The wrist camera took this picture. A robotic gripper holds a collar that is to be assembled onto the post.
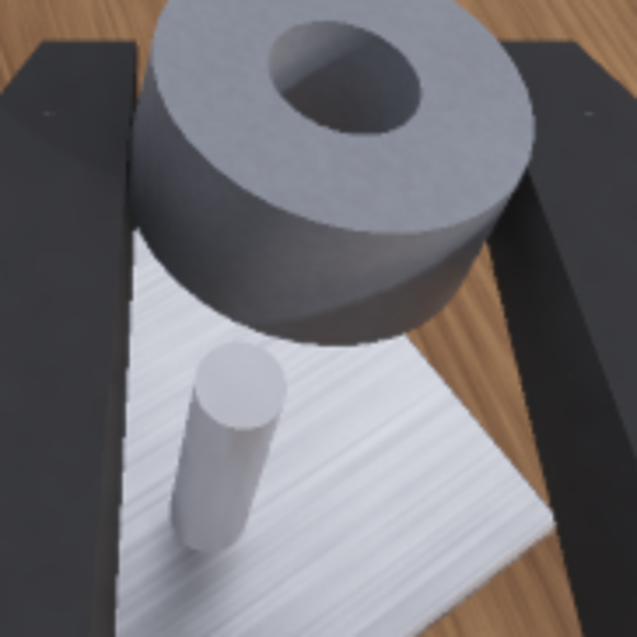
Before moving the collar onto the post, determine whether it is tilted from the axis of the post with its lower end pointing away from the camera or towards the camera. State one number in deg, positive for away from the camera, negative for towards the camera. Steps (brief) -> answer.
Lower end at (300, 193)
10 mm back along its center line: (336, 97)
If it were straight, that would be at (322, 108)
The difference has a component of 14.9 px away from the camera
At about 11.76 px/mm, that's 14.9 / 11.76 = 1.3 mm
Its top leans asin(1.3 / 10) = 7° that way, so its lower end points towards the camera
So: -7
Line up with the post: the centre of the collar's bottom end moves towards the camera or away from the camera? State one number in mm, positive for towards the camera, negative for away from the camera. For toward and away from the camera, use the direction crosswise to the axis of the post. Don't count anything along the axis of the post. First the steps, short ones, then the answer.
Lower end at (300, 193), post at (240, 384)
Gap along the axis ≈ 45.1 mm
Pushed straight on, it lands at (230, 455)
Its miss has a component of 71.1 px towards the camera
Scale that way ≈ 9.62 px/mm
Offset = 71.1 / 9.62 = 7.4 mm
So: -7.4
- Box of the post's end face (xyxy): [194, 341, 286, 428]
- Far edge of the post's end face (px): (251, 343)
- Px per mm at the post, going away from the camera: 9.3
